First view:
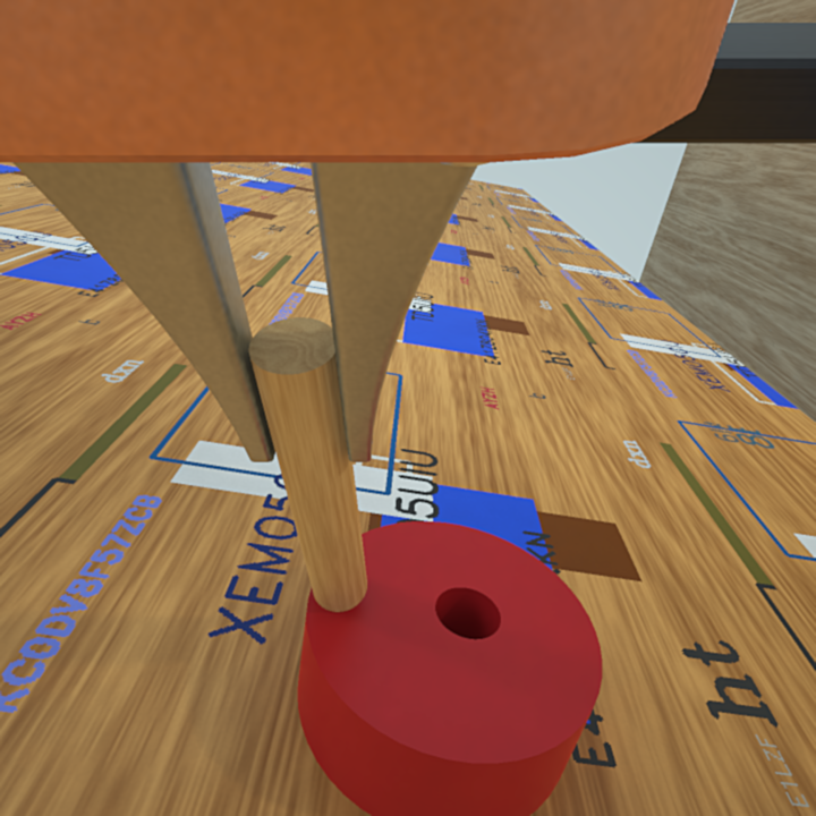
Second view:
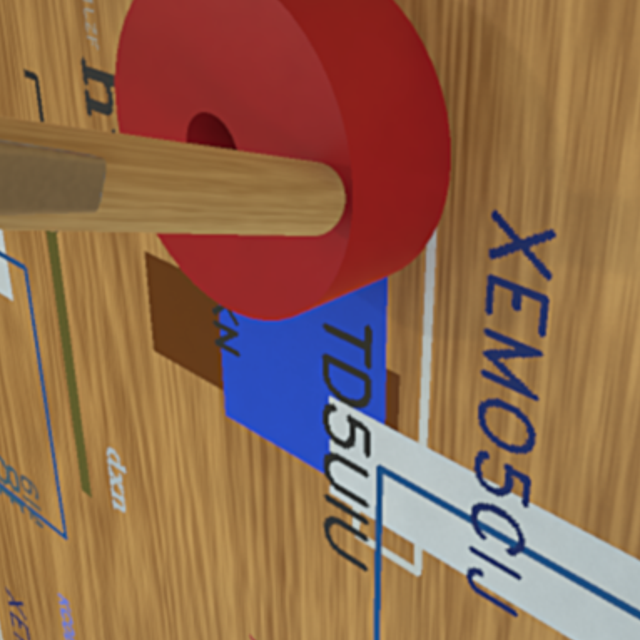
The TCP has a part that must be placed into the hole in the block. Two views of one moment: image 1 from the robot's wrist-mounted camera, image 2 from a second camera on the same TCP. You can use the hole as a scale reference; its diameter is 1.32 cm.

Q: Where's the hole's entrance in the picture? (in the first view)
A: [468, 612]
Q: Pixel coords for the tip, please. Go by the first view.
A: [340, 585]
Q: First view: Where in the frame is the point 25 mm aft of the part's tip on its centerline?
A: [326, 512]
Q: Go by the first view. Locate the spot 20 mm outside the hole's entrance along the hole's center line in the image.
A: [491, 532]
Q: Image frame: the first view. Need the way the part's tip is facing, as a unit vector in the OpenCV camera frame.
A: [0.00, 0.69, 0.72]
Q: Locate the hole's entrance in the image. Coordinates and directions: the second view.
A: [212, 153]
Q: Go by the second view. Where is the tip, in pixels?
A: [313, 199]
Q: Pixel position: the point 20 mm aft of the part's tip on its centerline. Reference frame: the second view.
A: [209, 190]
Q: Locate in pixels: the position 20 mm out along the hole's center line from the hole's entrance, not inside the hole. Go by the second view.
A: [86, 180]
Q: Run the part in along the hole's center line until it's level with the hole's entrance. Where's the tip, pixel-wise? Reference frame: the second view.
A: [325, 195]
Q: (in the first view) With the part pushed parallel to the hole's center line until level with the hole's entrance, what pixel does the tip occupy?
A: [339, 593]
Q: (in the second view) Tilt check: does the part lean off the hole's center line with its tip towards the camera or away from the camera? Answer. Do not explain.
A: Away
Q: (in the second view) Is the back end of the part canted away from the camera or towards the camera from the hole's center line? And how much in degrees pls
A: 16 degrees towards
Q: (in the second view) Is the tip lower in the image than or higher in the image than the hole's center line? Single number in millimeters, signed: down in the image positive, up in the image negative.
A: 10.3
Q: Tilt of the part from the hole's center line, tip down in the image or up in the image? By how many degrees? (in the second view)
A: 14 degrees down
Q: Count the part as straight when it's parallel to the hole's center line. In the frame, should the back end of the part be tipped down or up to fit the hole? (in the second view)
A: down
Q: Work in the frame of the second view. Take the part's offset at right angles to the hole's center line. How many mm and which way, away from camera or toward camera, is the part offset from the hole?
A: 23.4 mm toward the camera.
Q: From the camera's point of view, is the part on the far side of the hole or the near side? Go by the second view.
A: The near side
